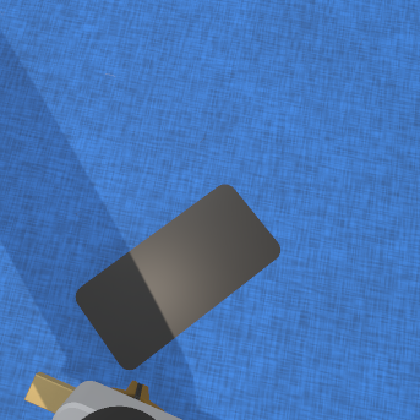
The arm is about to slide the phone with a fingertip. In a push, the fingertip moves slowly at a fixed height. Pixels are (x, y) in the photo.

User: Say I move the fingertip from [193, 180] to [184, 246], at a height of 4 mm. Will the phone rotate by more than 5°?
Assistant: Yes.
